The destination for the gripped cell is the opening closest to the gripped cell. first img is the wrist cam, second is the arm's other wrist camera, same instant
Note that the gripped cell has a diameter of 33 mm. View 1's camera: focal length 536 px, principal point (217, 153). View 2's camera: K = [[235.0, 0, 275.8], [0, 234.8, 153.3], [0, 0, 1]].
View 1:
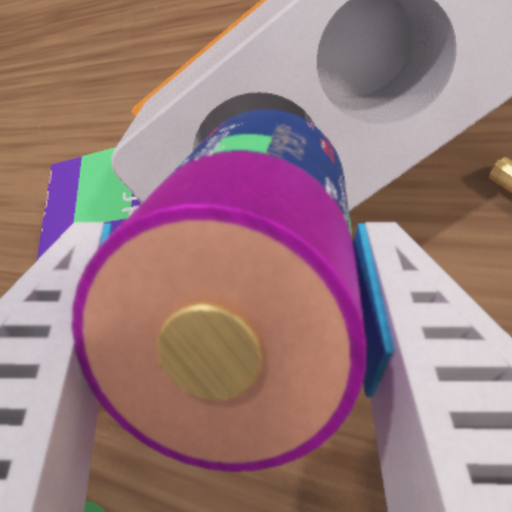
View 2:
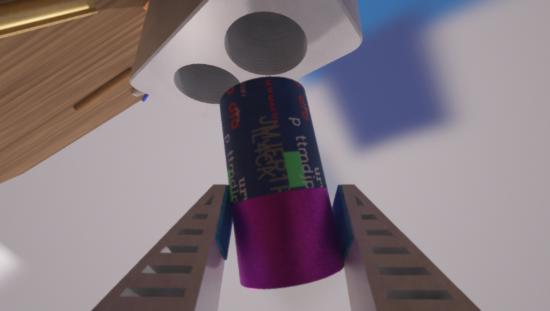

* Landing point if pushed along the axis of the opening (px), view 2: (264, 51)
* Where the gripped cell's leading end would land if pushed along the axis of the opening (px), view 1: (260, 149)
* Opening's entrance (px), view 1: (257, 156)

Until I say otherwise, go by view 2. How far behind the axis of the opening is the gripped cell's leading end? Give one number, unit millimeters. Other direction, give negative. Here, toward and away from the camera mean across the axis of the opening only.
+1.8

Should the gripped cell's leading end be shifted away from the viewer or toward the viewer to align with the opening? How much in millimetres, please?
1.8 mm toward

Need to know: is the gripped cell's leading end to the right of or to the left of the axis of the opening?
Left

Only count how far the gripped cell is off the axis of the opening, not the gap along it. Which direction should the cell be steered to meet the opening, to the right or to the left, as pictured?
It should be steered to the right.

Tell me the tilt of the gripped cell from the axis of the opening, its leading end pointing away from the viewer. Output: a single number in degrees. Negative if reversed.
-3

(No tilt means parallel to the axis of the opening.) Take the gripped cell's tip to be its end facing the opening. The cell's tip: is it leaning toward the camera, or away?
toward

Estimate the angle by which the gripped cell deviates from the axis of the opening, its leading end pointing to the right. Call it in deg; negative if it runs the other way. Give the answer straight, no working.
-10

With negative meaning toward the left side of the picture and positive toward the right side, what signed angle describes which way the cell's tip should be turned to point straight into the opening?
+10°
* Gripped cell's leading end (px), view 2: (263, 101)
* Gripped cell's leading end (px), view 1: (267, 183)
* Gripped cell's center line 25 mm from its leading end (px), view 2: (273, 163)
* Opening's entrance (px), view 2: (266, 48)
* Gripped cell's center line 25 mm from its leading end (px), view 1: (252, 226)

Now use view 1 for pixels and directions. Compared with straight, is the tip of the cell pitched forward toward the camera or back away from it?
The tip is pitched back away from the camera.

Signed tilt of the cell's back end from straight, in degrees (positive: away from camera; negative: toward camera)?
-6°
